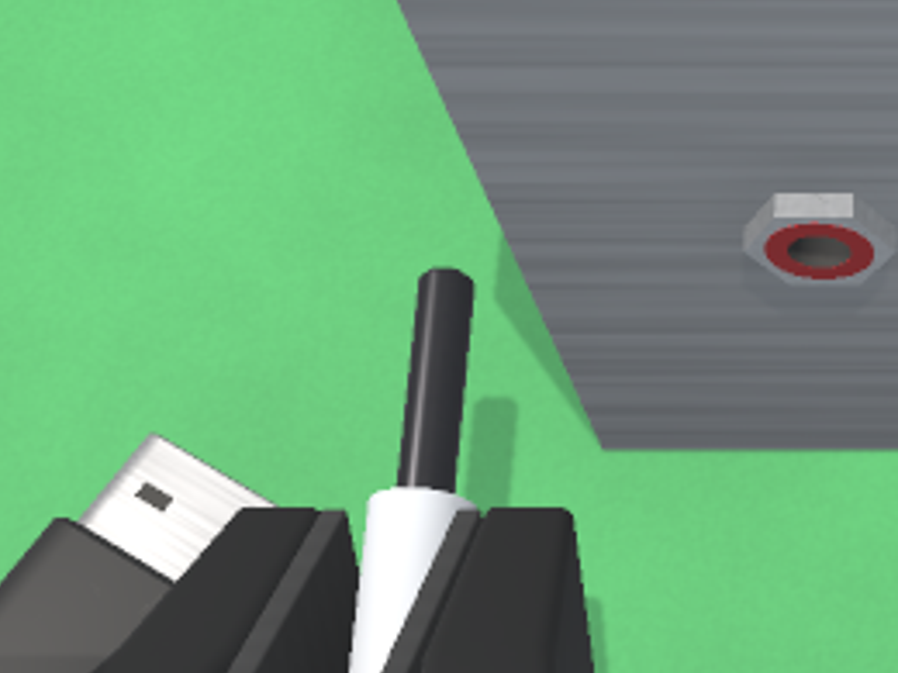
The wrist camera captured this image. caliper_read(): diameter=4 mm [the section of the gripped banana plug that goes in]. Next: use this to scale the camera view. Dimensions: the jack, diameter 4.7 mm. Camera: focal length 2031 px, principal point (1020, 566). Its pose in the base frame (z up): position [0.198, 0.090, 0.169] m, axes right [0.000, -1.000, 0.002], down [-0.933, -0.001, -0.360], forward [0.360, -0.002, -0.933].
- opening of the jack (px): (819, 251)
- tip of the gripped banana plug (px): (447, 275)
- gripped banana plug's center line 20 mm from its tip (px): (421, 533)
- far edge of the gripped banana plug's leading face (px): (448, 283)
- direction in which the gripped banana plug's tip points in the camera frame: [0.00, -0.95, 0.32]
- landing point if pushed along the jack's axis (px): (449, 261)

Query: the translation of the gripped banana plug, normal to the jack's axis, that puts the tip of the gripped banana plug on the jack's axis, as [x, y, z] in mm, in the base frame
[0.0, -27.2, 1.5]

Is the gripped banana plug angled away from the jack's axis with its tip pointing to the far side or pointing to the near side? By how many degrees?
near side, 2°

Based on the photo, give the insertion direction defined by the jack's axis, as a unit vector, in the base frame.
[1.00, 0.00, 0.00]

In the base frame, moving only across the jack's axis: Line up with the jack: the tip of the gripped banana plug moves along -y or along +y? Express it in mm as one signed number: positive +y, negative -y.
-27

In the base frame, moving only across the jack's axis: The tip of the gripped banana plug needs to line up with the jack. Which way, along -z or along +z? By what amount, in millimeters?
+z, 1 mm

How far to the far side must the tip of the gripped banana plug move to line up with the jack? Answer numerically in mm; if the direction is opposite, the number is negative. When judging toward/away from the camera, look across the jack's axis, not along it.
-7
